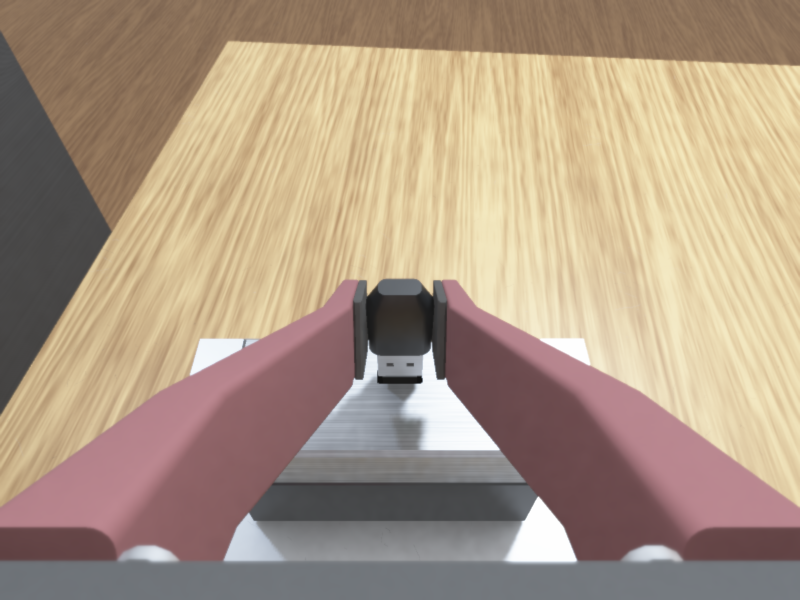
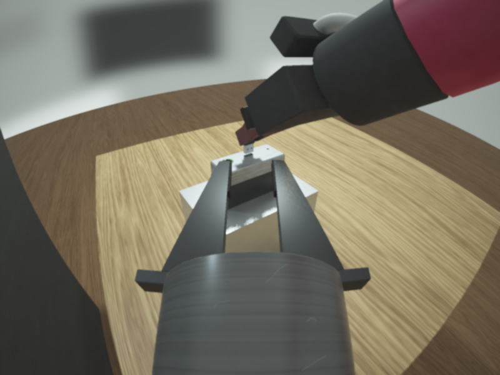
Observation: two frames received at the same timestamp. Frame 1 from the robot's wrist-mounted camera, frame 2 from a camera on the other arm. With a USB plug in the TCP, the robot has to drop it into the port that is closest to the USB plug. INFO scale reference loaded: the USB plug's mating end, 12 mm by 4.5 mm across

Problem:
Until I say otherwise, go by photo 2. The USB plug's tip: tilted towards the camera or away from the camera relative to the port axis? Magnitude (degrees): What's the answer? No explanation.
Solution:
0°
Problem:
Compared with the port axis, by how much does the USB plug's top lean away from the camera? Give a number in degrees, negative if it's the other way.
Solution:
0
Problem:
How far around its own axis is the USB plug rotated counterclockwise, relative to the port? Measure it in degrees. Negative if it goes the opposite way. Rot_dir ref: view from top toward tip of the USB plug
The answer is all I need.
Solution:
0
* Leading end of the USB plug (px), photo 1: (400, 369)
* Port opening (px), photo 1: (399, 375)
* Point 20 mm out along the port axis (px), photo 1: (399, 333)
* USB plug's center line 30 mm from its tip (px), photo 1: (399, 299)
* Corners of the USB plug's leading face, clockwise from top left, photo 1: (378, 362), (422, 362), (422, 376), (377, 376)
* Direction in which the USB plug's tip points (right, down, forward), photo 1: [0.00, 0.63, 0.77]
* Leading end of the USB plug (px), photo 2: (248, 152)
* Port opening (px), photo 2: (248, 154)
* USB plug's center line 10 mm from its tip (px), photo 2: (248, 144)
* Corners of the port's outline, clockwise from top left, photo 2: (243, 155), (251, 152), (253, 154), (245, 157)
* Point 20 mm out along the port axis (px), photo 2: (248, 139)
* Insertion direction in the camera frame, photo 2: [0.00, 0.83, 0.56]
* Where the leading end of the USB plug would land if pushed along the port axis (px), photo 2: (248, 154)
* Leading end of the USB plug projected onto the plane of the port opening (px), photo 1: (400, 375)
